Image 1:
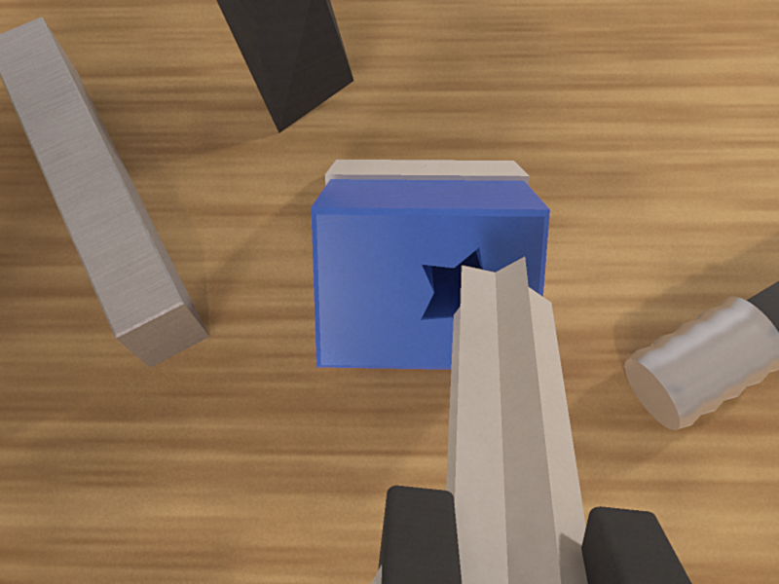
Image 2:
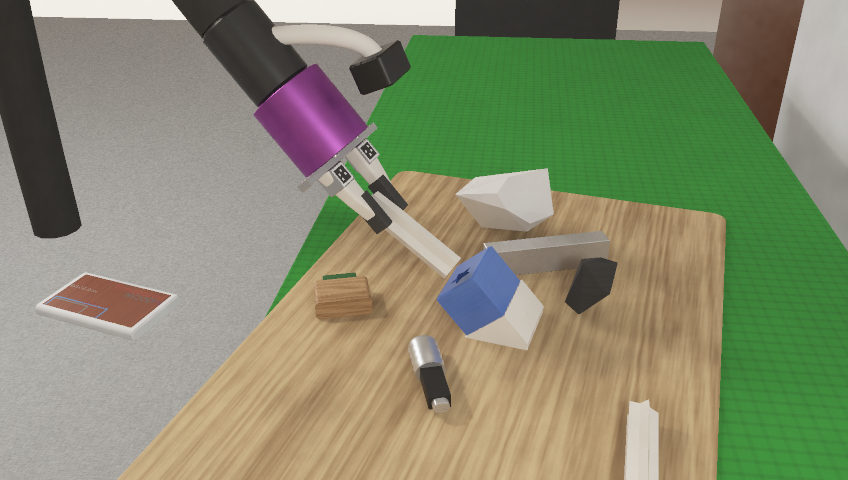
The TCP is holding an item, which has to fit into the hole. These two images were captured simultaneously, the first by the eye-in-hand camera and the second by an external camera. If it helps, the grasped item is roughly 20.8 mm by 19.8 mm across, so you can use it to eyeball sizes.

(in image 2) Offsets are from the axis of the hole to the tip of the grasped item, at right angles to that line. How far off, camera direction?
8 mm too close to the camera.

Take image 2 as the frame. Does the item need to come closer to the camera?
No.

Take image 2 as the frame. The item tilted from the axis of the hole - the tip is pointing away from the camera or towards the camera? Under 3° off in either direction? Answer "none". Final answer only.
towards

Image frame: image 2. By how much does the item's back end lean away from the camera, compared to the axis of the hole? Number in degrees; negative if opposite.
12

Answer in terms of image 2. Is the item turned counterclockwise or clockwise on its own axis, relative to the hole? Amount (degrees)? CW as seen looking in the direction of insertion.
clockwise, 5°
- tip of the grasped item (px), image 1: x=499, y=296
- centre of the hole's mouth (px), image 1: x=461, y=293
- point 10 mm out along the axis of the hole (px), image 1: x=464, y=308
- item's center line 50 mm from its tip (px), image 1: x=508, y=483
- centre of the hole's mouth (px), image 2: x=461, y=276
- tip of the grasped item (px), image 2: x=452, y=268
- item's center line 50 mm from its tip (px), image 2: x=403, y=228
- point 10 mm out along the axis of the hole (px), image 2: x=453, y=266
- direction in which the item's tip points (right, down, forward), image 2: [0.77, 0.63, -0.05]
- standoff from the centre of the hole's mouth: 11 mm
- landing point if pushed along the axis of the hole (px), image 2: x=461, y=279
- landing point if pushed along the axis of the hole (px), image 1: x=493, y=280

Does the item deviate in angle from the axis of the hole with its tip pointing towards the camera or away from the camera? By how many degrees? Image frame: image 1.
towards, 14°

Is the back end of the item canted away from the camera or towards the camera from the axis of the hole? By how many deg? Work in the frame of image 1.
away, 14°
